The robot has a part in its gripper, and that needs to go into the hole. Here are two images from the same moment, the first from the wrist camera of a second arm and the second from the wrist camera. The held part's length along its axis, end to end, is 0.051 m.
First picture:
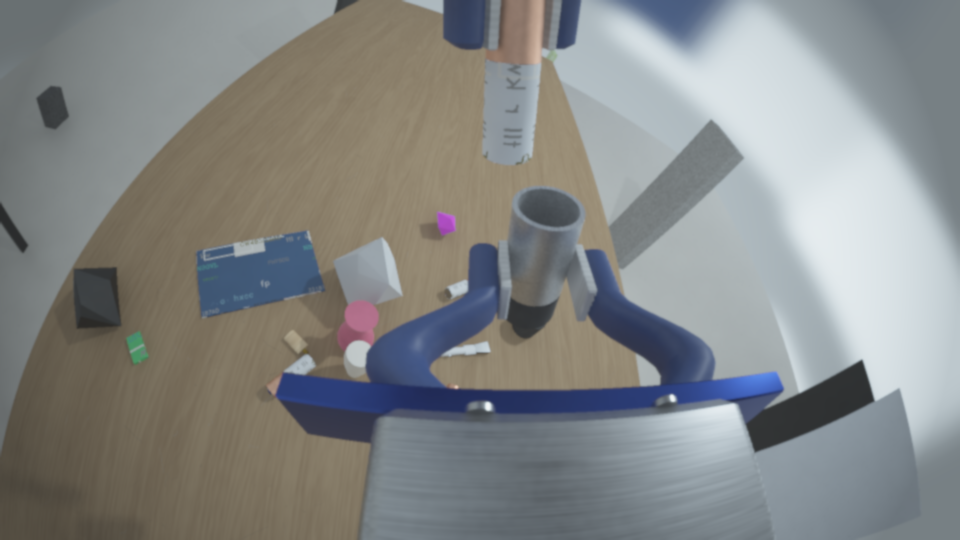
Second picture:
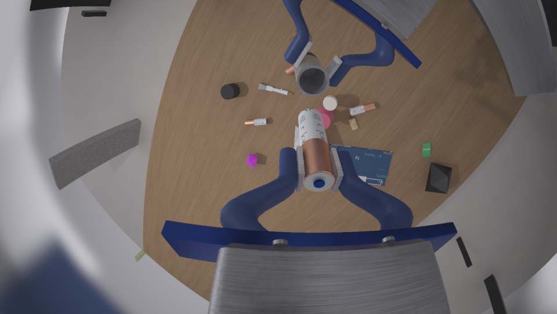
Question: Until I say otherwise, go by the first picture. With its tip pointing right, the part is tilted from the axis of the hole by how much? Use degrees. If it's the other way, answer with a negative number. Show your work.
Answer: Tip at (506, 155)
30 mm back along its center line: (513, 53)
If it were straight, that would be at (516, 54)
The difference has a component of 3.5 px left
At about 3.97 px/mm, that's 3.5 / 3.97 = 0.9 mm
Its tail end leans asin(0.9 / 30) = 2° that way, so its tip points right
Answer: 2
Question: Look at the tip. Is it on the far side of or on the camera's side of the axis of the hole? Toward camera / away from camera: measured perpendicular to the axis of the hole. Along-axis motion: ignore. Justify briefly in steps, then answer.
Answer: The first picture: tip at (506, 155), hole at (549, 206)
The second picture: tip at (309, 117), hole at (313, 81)
Let g be the gap along the axis, d the offset away from the first picture's camera, and s the offset to the right in the first picture
s ≈ -13.4 mm
In the first picture it looks 12.2 mm out along the axis: 0.82 g + 0.57 d + 0.05 s = 12.2
In the second picture it looks -10.0 mm across the axis (right is positive): -0.89 d - 0.46 s = -10.0
Solving: g = 3.1 mm, d = 18.2 mm
Answer: Far side
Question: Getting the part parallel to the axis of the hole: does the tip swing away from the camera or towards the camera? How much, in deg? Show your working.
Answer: If it were straight, the part would be seen about 62° from end-on
It's seen about 65° from end-on
Its tail end leans 65 - 62 = 3° away from the camera, so its tip points towards the camera
Answer: 3 degrees away
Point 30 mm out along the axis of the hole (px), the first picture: (571, 94)
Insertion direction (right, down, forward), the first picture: [-0.03, 0.67, 0.74]
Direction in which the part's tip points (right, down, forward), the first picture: [-0.01, 0.71, 0.70]
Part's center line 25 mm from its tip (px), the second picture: (313, 144)
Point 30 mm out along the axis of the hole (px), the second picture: (322, 104)
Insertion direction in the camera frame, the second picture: [0.04, -0.66, 0.75]
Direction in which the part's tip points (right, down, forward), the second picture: [0.05, -0.71, 0.70]
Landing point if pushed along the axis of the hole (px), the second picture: (309, 115)
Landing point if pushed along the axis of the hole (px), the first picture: (506, 164)
